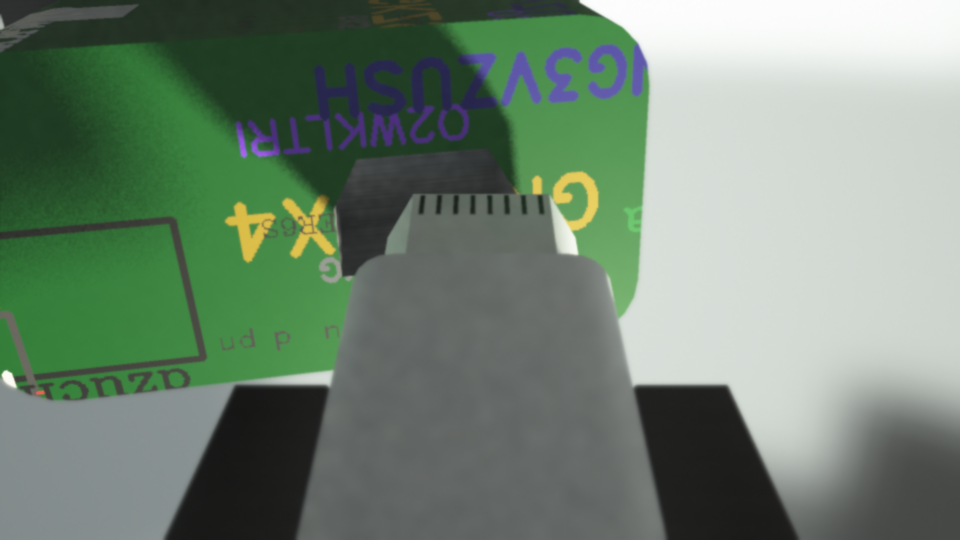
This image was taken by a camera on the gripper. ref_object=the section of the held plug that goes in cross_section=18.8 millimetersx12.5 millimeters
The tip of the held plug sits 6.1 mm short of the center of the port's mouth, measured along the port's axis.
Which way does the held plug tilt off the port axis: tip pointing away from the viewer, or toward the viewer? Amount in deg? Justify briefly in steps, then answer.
Tip at x=481, y=246
30 mm back along its center line: x=481, y=480
If it were straight, that would be at x=550, y=428
The difference has a component of 35.5 px away from the viewer
At about 11.02 px/mm, that's 35.5 / 11.02 = 3.2 mm
Its rear end leans asin(3.2 / 30) = 6° that way, so its tip points toward the viewer
Answer: 6° toward

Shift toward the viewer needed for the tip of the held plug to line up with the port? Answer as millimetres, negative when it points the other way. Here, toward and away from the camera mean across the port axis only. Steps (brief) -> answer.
Tip at x=481, y=246, port at x=427, y=212
Gap along the axis ≈ 6.1 mm
Pushed straight in, it lands at x=472, y=222
Its miss has a component of 23.4 px away from the viewer
Scale that way ≈ 8.53 px/mm
Offset = 23.4 / 8.53 = 2.7 mm
Answer: 2.7

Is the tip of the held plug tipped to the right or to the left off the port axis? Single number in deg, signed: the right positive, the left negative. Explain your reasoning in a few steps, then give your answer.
Tip at x=481, y=246
30 mm back along its center line: x=481, y=480
If it were straight, that would be at x=550, y=428
The difference has a component of 81.8 px to the left
At about 14.23 px/mm, that's 81.8 / 14.23 = 5.7 mm
Its rear end leans asin(5.7 / 30) = 11° that way, so its tip points to the right
Answer: 11

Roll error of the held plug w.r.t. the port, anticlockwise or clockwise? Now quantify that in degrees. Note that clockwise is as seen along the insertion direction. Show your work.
Across its tip, its midline runs from x=388, y=246 to x=574, y=246
Matched to the port, that would run from x=389, y=248 to x=574, y=244
So it's rolled about 1° clockwise
Answer: 1° clockwise

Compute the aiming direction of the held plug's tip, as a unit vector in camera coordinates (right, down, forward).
[0.00, -0.58, 0.81]

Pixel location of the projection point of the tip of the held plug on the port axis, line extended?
x=433, y=236
